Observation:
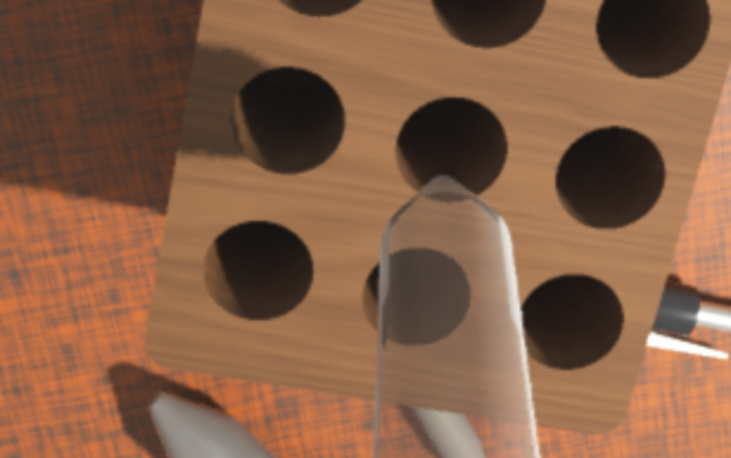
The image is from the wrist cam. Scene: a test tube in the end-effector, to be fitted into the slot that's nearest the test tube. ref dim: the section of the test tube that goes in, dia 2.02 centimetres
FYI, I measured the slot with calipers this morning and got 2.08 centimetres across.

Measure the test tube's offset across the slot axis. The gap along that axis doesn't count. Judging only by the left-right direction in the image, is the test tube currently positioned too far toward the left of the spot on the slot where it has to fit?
Yes
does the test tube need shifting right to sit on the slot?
yes
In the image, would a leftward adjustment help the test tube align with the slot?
No
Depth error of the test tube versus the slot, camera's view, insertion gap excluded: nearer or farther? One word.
nearer
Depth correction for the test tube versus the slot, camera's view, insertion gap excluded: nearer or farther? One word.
farther
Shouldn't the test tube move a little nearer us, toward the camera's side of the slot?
No
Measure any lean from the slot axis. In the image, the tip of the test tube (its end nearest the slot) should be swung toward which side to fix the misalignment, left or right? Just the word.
left
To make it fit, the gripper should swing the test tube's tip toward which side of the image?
Left
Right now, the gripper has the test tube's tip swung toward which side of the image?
Right
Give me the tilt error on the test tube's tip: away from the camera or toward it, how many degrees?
Toward the camera, 6°
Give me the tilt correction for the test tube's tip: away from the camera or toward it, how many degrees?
Away from the camera, 6°
